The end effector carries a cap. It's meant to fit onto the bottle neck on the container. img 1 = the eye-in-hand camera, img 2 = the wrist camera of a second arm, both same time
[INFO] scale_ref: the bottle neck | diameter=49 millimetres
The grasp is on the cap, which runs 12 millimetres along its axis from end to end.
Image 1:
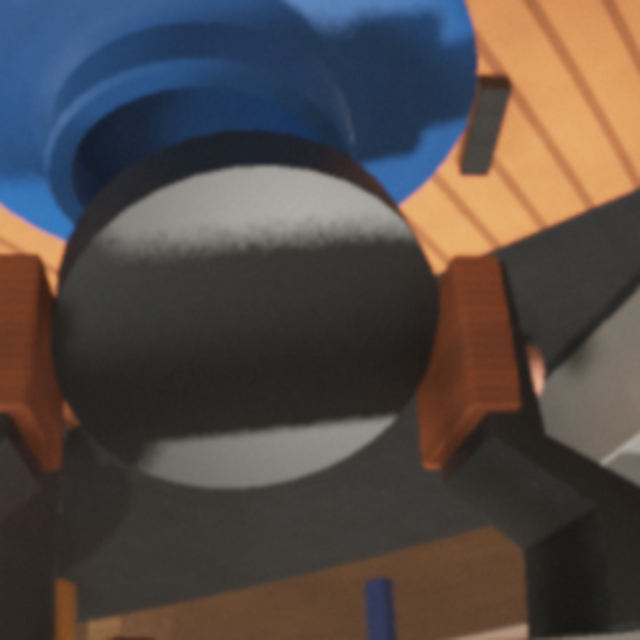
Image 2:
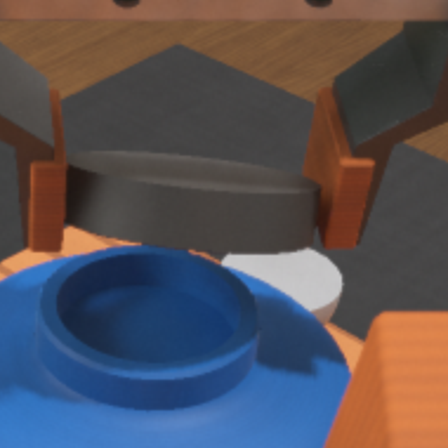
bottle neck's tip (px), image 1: (199, 181)
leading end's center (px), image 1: (239, 299)
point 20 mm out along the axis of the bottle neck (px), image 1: (199, 287)
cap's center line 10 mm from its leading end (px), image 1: (248, 340)
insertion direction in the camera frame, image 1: [0.00, -0.87, 0.50]
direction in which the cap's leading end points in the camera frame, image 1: [-0.09, -0.60, 0.79]
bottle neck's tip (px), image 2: (148, 305)
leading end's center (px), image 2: (184, 228)
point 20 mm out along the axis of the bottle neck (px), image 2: (155, 226)
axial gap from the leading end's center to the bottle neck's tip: 0.021 m
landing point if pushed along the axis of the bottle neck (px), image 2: (175, 310)
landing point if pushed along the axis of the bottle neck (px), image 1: (236, 190)
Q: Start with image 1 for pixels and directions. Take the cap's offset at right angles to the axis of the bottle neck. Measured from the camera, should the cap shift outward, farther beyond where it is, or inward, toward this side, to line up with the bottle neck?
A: Inward
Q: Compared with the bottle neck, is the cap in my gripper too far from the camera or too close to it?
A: It's too far from the camera.
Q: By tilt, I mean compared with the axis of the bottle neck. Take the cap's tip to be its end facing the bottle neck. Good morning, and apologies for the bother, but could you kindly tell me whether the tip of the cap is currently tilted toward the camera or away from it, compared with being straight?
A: Away
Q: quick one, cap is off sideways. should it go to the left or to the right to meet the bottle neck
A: to the left
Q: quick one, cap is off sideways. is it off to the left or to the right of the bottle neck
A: to the right
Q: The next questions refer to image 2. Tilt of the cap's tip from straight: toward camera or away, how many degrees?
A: Toward, 24°
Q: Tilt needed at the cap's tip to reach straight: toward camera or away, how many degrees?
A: Away, 24°
